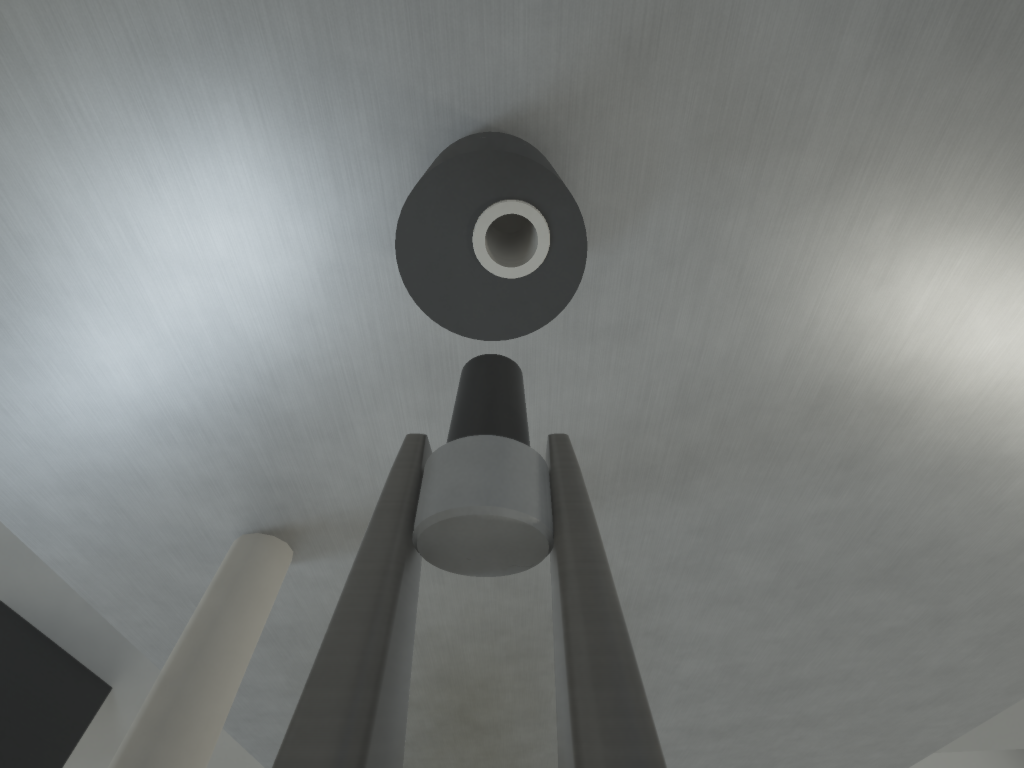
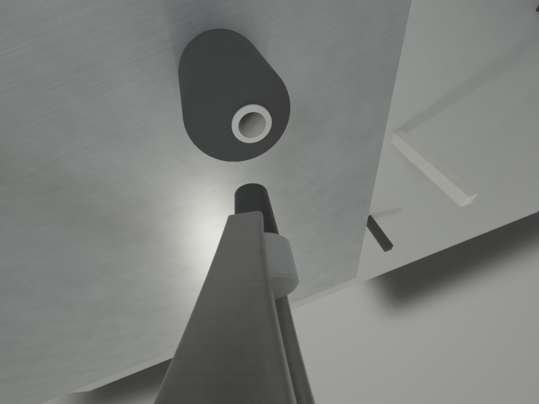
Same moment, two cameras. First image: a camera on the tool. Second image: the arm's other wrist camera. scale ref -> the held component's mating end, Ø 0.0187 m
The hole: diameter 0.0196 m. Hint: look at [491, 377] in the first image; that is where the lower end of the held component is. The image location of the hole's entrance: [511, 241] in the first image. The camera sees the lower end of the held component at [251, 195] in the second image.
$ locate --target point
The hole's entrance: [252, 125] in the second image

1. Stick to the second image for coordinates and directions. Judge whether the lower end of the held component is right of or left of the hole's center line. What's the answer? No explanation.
left

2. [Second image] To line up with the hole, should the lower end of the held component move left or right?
right

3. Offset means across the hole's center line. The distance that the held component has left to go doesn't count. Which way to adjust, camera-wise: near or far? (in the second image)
Far.

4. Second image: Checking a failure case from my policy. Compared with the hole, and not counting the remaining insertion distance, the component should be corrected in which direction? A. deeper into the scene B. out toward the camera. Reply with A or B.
A
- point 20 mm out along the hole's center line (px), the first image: [513, 259]
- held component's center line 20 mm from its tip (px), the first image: [488, 436]
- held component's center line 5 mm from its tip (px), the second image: [252, 202]
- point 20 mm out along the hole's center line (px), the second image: [260, 141]
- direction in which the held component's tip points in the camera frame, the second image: [-0.15, -0.75, 0.64]
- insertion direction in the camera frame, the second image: [-0.29, -0.73, 0.62]
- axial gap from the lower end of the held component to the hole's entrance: 66.0 mm
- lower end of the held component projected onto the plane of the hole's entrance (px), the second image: [227, 125]
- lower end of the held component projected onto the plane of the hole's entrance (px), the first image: [492, 282]
